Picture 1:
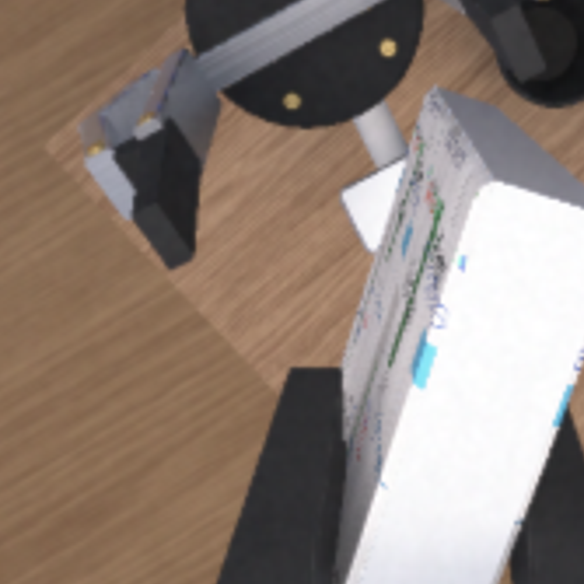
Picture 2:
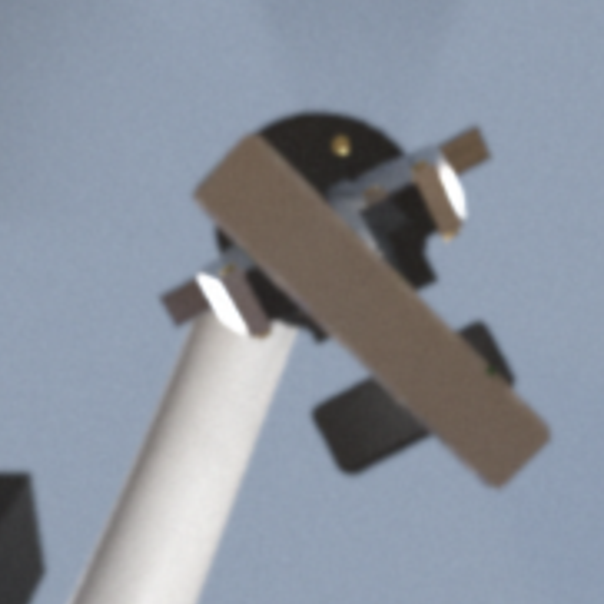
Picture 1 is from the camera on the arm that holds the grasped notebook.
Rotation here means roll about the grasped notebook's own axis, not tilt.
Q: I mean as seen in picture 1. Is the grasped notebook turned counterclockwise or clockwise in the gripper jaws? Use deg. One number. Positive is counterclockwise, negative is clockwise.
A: -18
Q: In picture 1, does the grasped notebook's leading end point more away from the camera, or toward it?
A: Away
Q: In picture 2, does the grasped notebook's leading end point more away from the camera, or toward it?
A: Toward
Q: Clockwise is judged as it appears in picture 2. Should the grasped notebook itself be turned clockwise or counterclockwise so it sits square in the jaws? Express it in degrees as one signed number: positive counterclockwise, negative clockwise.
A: -18
